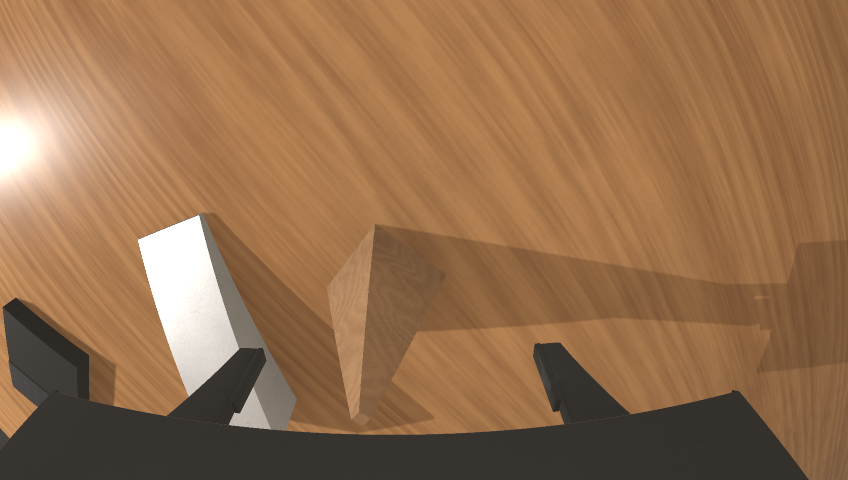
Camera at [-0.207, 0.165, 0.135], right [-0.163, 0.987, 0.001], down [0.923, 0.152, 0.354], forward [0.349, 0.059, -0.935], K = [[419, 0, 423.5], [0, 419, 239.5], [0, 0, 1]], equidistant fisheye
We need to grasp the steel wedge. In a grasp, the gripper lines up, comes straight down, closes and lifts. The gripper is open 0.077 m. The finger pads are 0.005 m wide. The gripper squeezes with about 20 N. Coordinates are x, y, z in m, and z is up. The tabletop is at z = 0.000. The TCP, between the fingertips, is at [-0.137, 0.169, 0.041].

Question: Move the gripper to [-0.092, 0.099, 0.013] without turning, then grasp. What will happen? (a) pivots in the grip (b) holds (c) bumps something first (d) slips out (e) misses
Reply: b

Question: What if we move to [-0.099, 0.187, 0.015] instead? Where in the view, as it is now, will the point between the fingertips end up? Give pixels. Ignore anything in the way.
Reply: [433, 398]

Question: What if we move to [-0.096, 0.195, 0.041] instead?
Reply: [457, 459]

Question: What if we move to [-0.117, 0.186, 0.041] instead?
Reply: [441, 415]

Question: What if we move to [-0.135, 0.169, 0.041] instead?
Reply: [394, 362]

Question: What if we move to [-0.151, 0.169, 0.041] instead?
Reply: [402, 316]

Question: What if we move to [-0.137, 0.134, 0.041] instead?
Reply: [272, 334]
